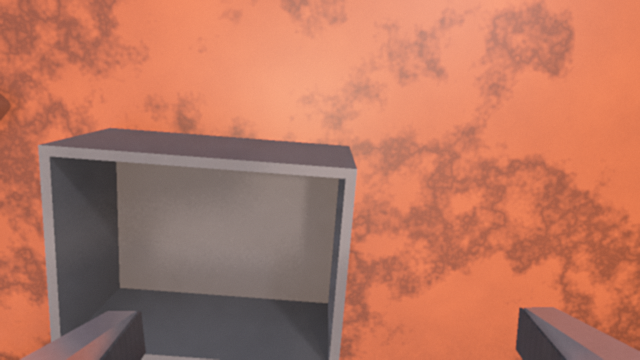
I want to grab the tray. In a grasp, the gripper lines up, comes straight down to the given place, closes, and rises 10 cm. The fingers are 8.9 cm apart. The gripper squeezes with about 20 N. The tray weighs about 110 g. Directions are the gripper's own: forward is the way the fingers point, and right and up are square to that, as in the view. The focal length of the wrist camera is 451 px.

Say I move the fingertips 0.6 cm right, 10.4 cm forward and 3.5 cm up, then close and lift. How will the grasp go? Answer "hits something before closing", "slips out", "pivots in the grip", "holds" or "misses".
hits something before closing

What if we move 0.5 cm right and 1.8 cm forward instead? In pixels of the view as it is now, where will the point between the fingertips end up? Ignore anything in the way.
(346, 294)

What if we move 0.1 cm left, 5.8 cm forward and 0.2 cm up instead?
(326, 237)

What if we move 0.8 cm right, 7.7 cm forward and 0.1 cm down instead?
(346, 227)

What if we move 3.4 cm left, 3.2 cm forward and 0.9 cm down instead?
(221, 302)

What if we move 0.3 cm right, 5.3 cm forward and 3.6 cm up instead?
(337, 145)

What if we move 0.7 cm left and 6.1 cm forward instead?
(309, 239)

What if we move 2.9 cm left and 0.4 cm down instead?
(209, 347)
